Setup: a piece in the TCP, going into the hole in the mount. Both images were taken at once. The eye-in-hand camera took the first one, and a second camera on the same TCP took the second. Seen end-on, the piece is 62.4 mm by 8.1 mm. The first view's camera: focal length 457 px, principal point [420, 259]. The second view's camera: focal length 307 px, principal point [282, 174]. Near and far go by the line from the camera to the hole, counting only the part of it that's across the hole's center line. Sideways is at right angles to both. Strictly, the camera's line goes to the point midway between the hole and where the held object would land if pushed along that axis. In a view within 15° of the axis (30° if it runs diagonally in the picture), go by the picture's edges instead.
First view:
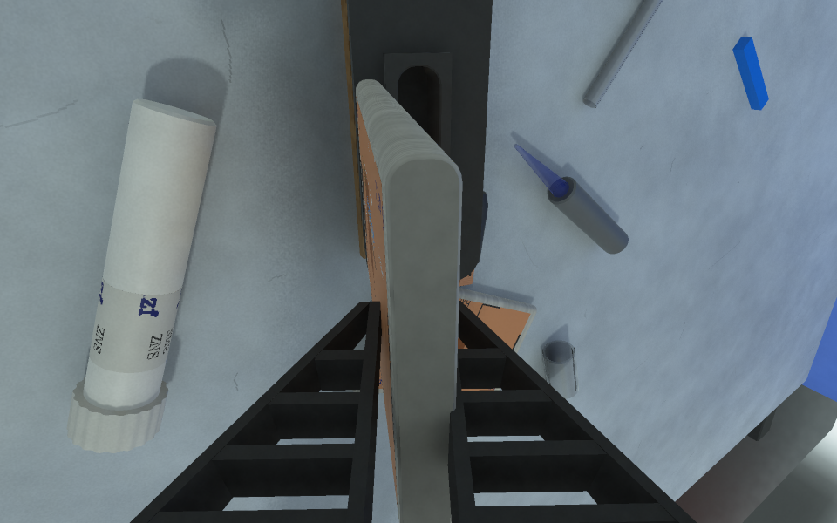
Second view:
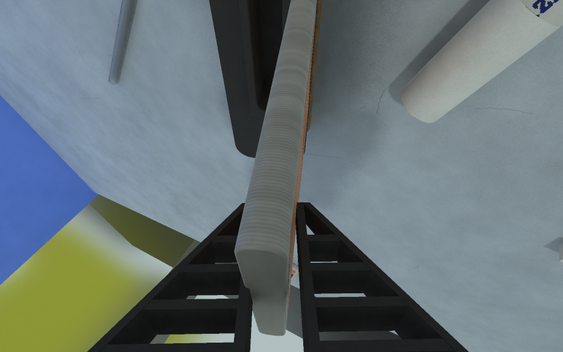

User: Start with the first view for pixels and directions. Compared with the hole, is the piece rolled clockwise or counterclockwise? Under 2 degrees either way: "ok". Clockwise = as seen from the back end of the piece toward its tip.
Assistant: ok

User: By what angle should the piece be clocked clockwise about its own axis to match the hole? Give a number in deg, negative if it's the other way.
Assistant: 0

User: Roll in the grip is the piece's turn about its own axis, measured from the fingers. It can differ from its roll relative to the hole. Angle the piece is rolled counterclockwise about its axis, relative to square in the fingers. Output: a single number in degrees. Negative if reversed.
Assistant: +1

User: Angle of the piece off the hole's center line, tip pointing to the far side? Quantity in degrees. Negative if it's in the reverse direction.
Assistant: 0
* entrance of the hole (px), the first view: [420, 176]
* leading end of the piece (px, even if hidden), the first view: [374, 182]
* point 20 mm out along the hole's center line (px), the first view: [430, 193]
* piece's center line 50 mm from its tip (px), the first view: [389, 243]
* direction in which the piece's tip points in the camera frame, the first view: [-0.16, -0.43, 0.89]
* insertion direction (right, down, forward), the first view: [-0.16, -0.43, 0.89]
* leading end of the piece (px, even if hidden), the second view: [302, 56]
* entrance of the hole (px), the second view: [267, 51]
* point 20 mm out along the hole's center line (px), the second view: [259, 79]
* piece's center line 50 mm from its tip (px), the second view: [290, 142]
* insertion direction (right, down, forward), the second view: [0.12, -0.79, 0.61]
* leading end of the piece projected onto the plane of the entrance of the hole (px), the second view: [303, 52]
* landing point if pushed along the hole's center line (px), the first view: [373, 180]

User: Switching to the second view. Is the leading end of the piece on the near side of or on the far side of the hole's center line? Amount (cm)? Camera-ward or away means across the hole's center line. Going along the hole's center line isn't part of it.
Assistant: near side, 0.34 cm

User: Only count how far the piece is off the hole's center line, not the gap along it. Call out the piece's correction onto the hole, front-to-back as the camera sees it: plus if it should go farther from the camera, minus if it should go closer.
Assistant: +3.4 mm
